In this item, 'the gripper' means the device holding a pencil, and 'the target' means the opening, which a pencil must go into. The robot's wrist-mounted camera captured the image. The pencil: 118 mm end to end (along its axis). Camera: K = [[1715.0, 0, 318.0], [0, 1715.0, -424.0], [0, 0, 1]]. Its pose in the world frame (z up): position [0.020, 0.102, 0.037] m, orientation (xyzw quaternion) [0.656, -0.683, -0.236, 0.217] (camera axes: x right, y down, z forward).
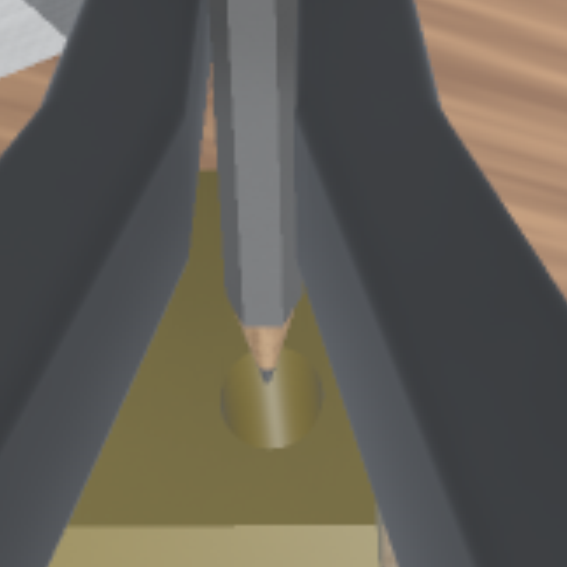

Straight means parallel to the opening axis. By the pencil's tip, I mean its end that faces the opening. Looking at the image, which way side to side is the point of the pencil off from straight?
Left
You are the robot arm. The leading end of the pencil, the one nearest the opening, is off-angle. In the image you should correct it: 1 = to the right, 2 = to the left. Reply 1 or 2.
1
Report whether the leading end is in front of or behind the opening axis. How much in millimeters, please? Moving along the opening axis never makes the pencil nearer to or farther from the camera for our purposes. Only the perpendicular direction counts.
1.3 mm behind
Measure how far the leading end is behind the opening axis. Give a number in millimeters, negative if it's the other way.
1.3
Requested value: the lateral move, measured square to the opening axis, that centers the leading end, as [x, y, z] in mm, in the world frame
[0.0, -0.4, 1.2]
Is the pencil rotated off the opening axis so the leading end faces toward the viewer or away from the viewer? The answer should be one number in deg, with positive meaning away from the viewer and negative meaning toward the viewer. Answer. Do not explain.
0.6
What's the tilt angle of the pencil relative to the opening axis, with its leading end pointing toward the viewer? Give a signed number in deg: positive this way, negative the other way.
-0.6
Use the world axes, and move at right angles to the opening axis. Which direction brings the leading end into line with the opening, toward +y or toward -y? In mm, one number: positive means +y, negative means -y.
-0.4
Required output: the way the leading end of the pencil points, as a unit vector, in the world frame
[-1.00, 0.05, 0.00]
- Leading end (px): (267, 379)
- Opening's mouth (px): (271, 396)
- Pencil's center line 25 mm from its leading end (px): (262, 239)
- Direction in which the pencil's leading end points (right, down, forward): [0.00, 0.79, 0.61]
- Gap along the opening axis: 1.0 mm
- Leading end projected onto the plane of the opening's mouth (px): (267, 384)
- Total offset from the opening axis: 1.3 mm
